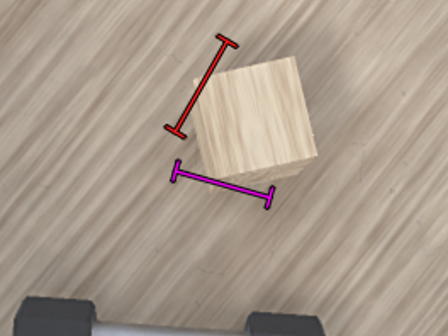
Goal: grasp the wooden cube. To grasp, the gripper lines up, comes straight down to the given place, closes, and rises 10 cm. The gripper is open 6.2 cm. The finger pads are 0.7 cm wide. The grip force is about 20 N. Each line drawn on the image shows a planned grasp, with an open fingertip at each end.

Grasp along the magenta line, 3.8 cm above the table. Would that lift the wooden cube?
No.
